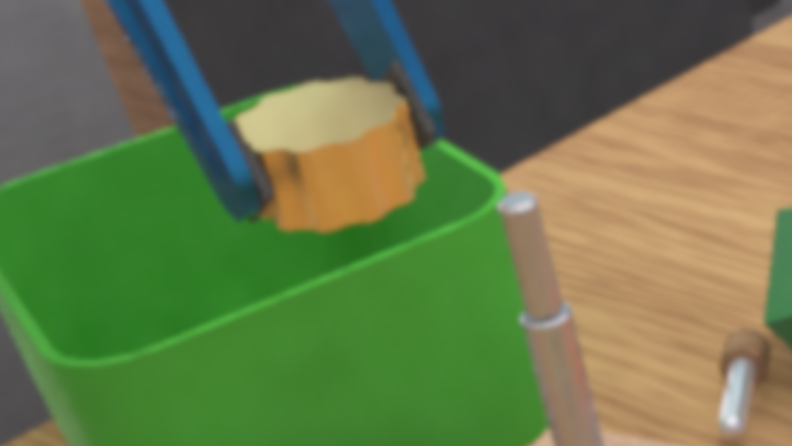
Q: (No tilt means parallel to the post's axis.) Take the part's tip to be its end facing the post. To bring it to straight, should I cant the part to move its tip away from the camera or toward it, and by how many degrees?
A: Tip toward the camera, 3°
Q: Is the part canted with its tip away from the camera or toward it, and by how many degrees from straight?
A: Tip away from the camera, 3°
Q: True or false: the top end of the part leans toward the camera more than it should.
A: True
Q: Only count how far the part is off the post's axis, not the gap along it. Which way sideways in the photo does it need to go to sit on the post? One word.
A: right
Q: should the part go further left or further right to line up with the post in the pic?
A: further right
